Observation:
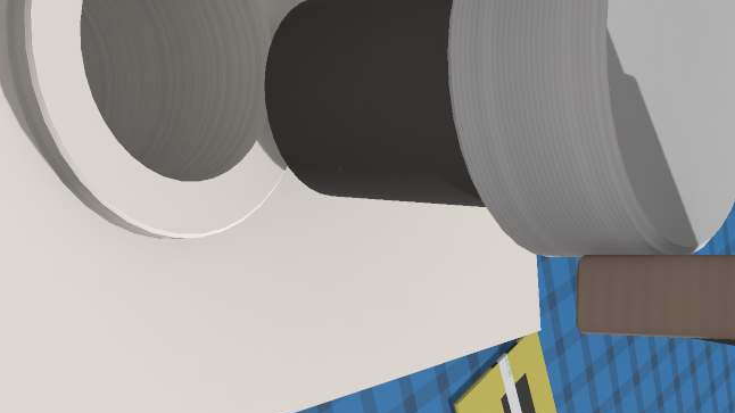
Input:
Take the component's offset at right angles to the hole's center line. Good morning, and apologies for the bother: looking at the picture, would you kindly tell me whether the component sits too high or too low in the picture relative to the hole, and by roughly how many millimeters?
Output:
Too low, by 7 mm
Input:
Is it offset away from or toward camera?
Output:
Away
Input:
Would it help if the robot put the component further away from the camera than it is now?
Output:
No
